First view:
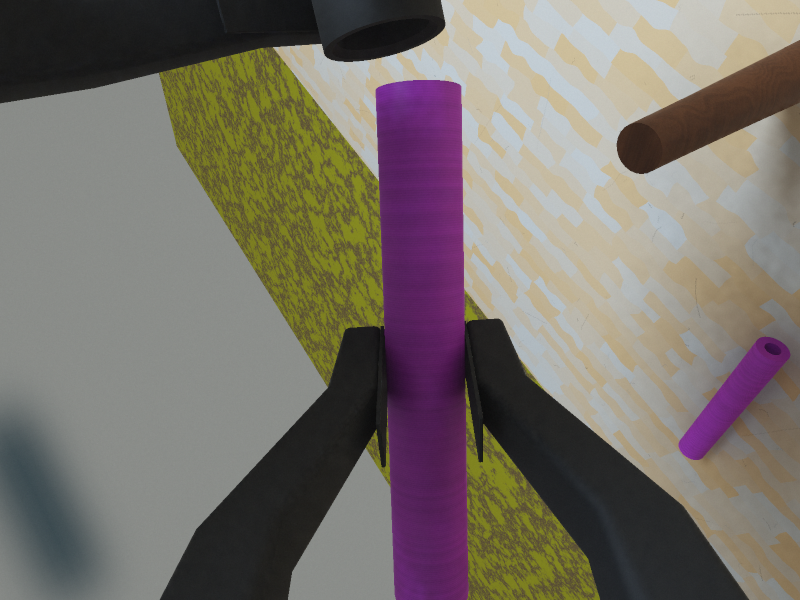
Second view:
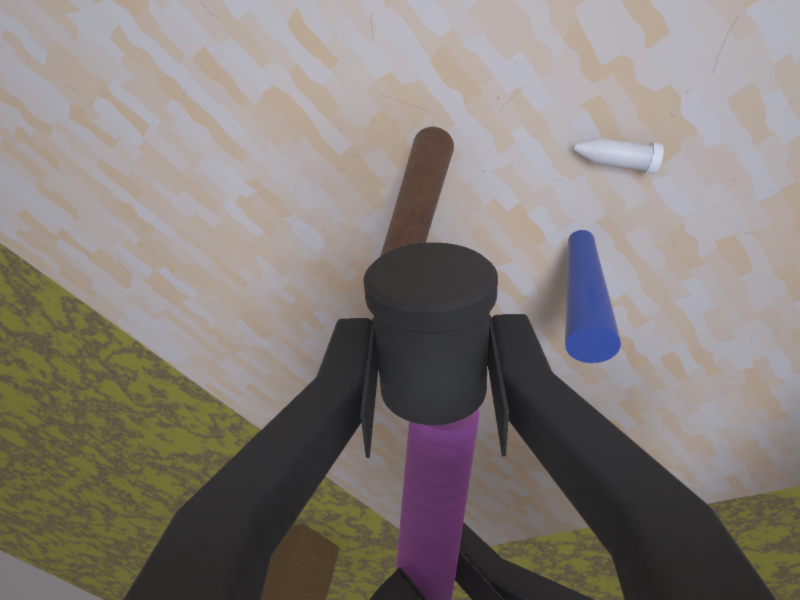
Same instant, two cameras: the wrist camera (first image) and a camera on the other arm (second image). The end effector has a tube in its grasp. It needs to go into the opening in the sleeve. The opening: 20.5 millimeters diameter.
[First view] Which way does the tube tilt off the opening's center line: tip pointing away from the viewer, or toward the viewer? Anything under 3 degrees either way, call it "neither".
neither
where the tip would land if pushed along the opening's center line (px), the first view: (406, 35)
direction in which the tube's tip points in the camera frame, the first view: [-0.03, -0.99, -0.16]
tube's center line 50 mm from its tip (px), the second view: (428, 543)
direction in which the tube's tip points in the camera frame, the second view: [0.07, -0.92, -0.40]
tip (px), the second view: (444, 408)
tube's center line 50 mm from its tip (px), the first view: (424, 310)
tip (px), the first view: (418, 89)
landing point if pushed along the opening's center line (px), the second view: (444, 376)
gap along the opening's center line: 12 mm

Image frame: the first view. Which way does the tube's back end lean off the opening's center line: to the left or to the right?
left

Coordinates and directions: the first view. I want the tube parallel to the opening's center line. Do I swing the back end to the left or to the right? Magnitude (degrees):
right, 11 degrees
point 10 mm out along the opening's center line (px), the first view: (395, 87)
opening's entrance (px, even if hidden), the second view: (433, 386)
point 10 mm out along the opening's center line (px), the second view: (434, 415)
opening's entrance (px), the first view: (384, 40)

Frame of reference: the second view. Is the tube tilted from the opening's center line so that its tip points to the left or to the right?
right
